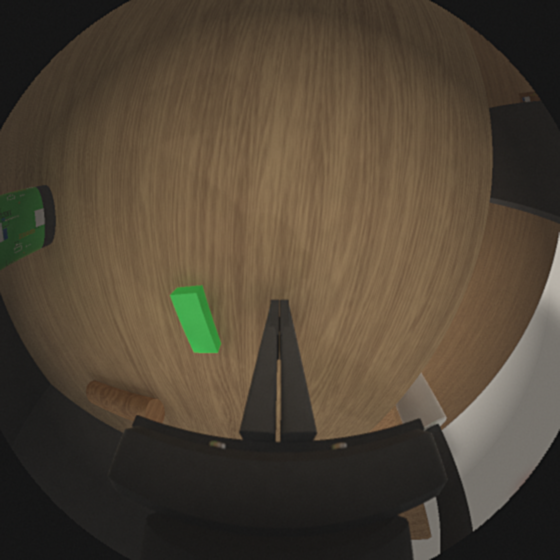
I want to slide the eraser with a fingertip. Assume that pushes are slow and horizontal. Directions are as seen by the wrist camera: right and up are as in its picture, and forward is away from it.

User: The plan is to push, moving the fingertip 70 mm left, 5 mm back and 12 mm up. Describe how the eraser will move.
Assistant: It slides, and turns counterclockwise by about 45° (seen from above).

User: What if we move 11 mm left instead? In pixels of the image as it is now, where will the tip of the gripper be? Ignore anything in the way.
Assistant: (262, 312)

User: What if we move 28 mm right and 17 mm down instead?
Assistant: (322, 338)

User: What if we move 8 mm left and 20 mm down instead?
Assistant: (267, 343)

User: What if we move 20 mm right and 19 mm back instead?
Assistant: (316, 317)
